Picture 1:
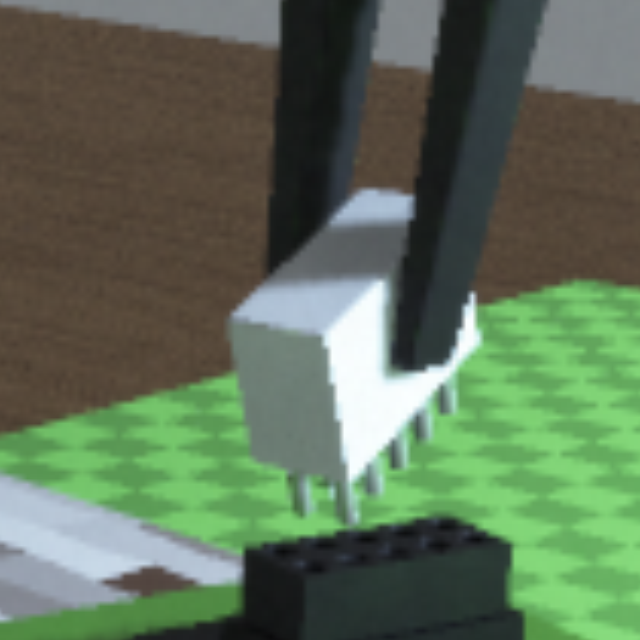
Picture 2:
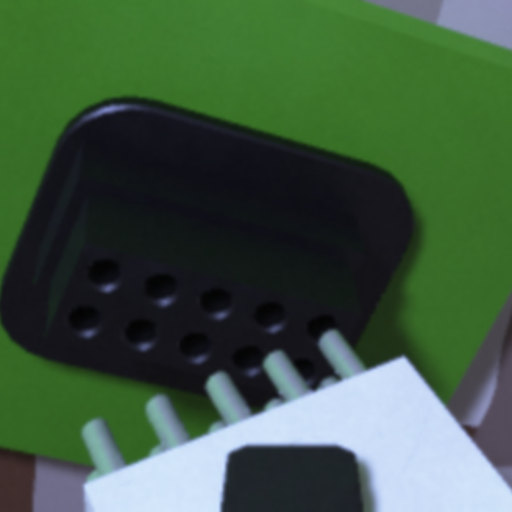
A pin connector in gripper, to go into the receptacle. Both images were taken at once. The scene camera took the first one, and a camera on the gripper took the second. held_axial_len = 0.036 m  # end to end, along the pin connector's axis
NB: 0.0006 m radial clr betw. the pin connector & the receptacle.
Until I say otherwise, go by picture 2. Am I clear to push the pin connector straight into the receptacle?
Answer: No. Swing the pin connector's tail end 20.6° to the left, pivoting on its leading end. Turn it 22.5° clockwise, as seen from its tail end. Shift the pin connector 0.9 mm to the left and 0.7 mm toward the viewer. Then slide it straight in.
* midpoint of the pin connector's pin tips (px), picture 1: [377, 459]
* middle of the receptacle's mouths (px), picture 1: [379, 544]
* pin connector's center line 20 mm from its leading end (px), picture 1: [359, 349]
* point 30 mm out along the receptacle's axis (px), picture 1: [390, 357]
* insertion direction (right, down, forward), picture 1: [-0.04, 0.99, 0.15]
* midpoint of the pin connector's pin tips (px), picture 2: [218, 407]
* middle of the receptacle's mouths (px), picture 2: [205, 325]
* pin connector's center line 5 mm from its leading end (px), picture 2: [234, 435]
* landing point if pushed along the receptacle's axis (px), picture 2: [212, 329]
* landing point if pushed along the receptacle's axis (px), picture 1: [372, 545]
